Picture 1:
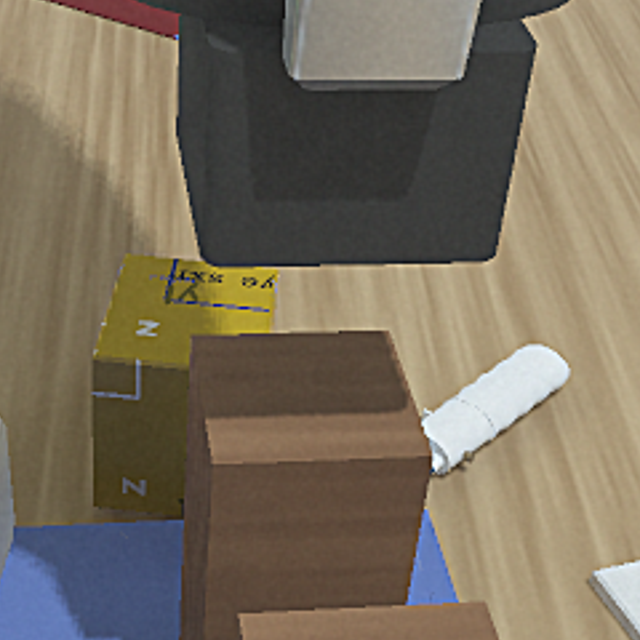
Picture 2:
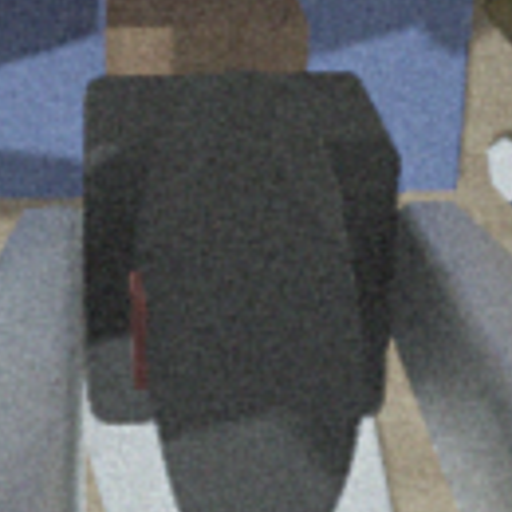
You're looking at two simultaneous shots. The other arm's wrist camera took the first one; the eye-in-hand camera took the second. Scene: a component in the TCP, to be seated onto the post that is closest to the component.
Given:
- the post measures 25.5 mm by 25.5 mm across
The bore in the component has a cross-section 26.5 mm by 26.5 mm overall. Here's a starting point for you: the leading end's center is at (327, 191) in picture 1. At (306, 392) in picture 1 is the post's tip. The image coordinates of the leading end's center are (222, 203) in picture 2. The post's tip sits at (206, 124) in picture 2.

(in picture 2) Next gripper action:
It's lined up and straight, so slide it straight on.
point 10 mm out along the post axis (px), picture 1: (313, 323)
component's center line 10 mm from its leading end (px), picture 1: (336, 105)
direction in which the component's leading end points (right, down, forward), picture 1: [-0.05, 0.76, 0.64]
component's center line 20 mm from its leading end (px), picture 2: (237, 278)
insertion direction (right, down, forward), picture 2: [-0.01, -0.42, 0.91]
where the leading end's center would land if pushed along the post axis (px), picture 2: (206, 124)
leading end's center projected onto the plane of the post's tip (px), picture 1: (306, 392)
